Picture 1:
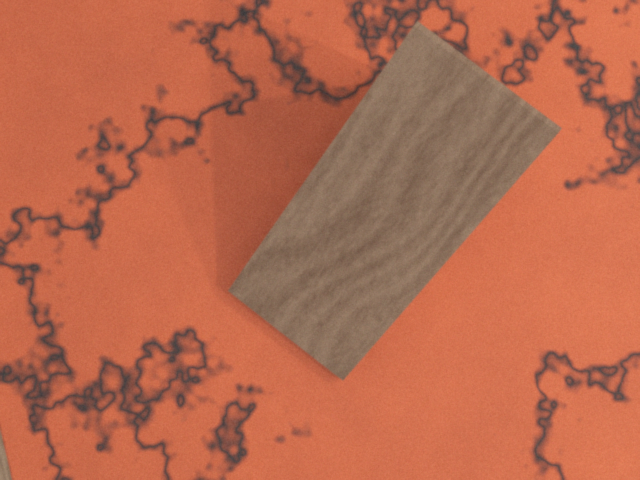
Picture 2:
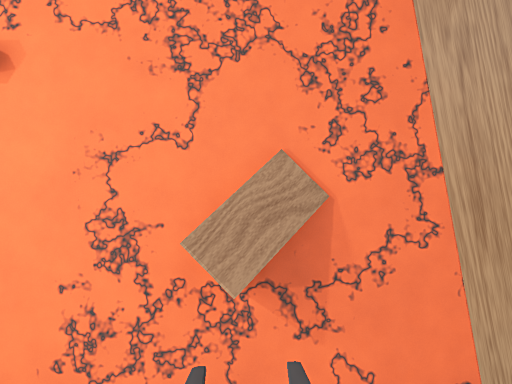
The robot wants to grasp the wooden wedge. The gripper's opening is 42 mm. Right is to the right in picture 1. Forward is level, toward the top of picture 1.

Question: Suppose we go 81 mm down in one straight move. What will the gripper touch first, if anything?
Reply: Nothing
